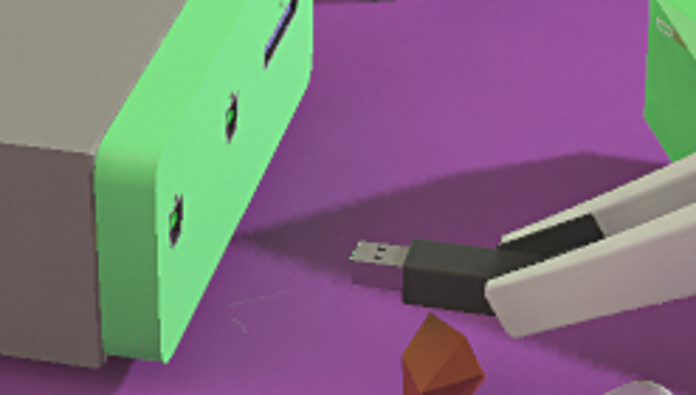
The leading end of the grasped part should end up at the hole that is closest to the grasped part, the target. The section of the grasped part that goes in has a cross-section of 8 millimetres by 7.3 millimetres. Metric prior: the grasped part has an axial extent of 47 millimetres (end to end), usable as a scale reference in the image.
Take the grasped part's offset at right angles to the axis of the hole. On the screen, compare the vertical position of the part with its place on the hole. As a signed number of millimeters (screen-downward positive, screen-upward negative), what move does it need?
-3.9 mm
